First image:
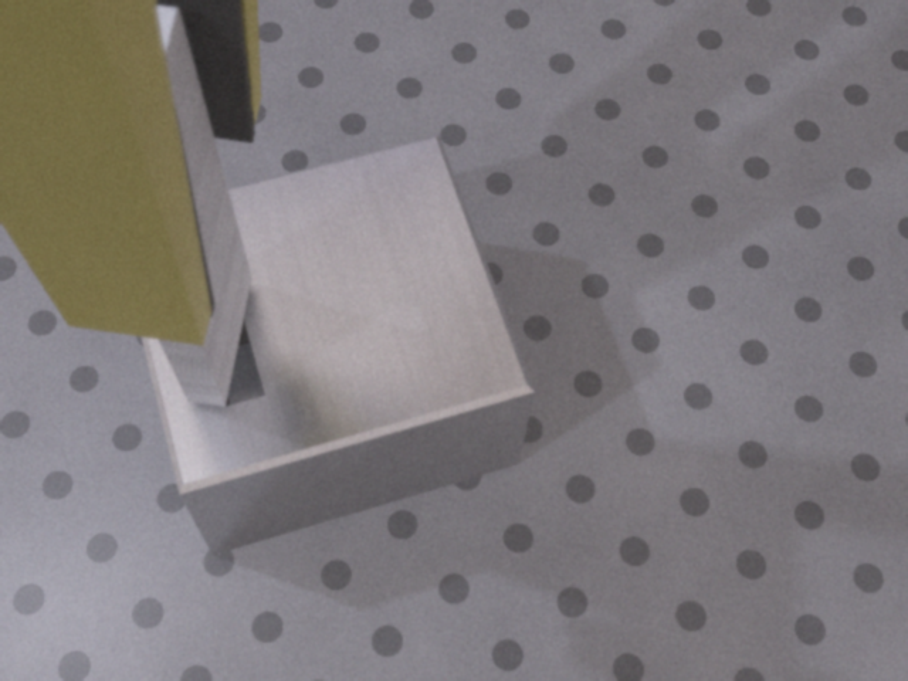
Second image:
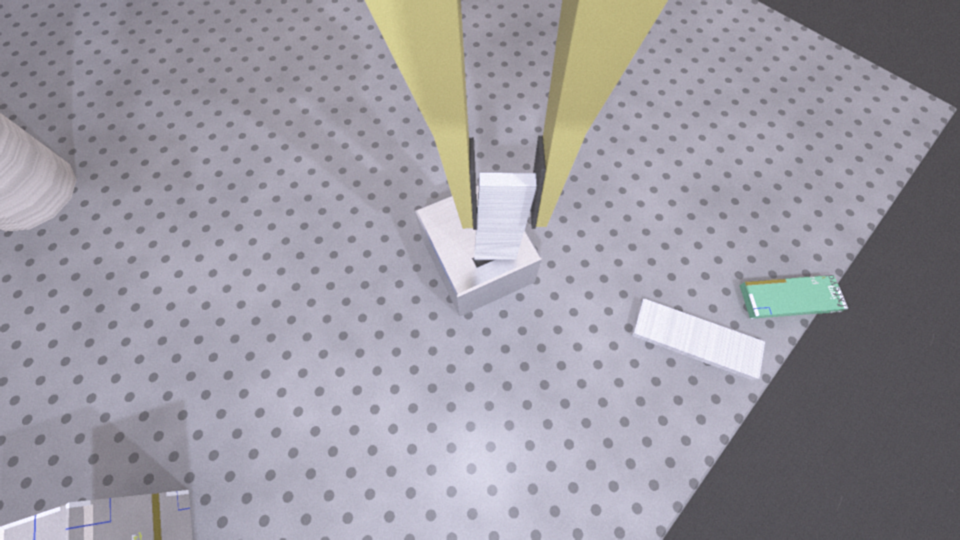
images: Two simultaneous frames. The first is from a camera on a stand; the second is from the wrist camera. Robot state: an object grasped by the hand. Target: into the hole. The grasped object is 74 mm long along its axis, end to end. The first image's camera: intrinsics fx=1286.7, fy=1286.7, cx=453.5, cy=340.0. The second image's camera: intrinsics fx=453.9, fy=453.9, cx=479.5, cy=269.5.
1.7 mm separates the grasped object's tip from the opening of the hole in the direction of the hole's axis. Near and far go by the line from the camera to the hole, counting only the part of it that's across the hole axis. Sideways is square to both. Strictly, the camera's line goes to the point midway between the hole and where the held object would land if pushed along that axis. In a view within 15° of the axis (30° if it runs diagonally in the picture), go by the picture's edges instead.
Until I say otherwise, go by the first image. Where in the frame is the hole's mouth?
(228, 337)
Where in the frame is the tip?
(220, 338)
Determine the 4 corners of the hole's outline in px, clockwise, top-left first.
(192, 281), (230, 271), (265, 395), (225, 406)
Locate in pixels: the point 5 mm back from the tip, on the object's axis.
(216, 326)
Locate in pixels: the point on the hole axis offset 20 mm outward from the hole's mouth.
(210, 283)
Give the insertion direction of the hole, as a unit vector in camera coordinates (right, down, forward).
[-0.03, 0.42, 0.91]
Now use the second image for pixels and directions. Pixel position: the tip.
(495, 254)
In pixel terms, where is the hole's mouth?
(493, 254)
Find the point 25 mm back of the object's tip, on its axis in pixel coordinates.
(498, 234)
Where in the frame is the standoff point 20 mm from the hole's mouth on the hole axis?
(494, 238)
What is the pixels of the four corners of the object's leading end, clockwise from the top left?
(474, 249), (515, 249), (516, 259), (474, 259)
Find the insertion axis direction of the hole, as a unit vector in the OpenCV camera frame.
[0.00, 0.39, 0.92]
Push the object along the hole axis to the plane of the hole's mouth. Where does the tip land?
(495, 256)
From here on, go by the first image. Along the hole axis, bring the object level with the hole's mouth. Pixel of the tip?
(222, 342)
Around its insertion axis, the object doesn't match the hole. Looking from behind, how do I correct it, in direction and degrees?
Counter-clockwise by 25°
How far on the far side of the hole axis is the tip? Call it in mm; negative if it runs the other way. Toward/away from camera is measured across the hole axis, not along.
-0.6
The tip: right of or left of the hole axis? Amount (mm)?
1.2 mm left
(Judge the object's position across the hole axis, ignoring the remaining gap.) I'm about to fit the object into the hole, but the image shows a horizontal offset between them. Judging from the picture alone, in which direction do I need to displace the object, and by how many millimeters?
Right, 1.2 mm.
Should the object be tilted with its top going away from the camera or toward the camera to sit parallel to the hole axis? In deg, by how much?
2 degrees away
